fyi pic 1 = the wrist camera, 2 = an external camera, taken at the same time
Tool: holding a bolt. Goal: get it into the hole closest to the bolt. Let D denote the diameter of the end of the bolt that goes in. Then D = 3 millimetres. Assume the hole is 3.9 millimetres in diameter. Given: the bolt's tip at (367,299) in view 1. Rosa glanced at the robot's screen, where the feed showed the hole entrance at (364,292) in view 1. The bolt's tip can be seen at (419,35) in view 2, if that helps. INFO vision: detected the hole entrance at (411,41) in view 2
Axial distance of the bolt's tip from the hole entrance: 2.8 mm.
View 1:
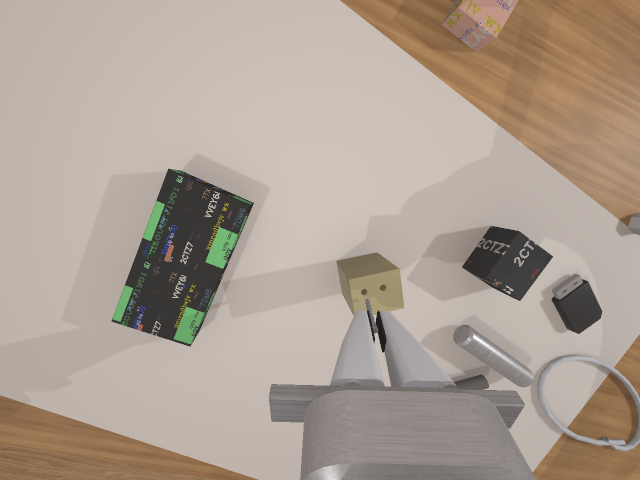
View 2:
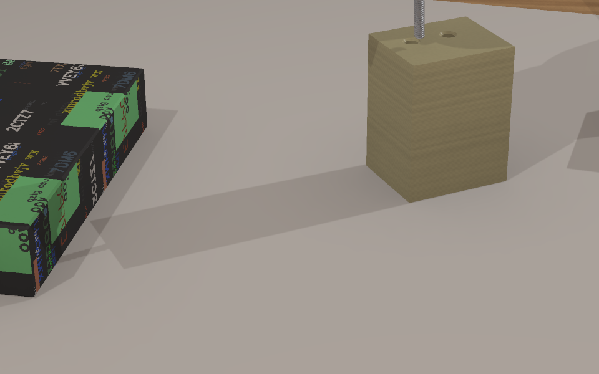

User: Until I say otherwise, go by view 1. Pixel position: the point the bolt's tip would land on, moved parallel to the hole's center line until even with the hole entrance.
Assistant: (366,298)
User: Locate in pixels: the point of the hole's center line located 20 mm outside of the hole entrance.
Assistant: (374,306)
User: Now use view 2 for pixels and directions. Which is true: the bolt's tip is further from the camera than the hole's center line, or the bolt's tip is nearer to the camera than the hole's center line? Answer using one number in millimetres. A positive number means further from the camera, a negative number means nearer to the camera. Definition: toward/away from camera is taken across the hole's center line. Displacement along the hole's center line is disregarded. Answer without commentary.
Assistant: -3.2
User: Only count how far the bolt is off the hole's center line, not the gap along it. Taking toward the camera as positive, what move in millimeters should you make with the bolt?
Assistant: -3.2 mm
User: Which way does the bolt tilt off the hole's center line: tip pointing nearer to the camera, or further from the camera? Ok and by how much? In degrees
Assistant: further, 18°
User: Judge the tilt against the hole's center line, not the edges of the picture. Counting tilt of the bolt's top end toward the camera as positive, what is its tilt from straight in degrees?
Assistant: 18°
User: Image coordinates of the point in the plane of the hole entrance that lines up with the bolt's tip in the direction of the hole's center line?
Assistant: (419,45)
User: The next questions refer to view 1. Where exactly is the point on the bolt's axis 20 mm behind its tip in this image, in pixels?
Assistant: (372,324)
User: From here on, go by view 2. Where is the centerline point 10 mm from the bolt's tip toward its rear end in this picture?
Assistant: (419,7)
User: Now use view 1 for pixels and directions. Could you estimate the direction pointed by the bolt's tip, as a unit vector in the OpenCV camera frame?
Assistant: [0.02, -0.46, 0.89]
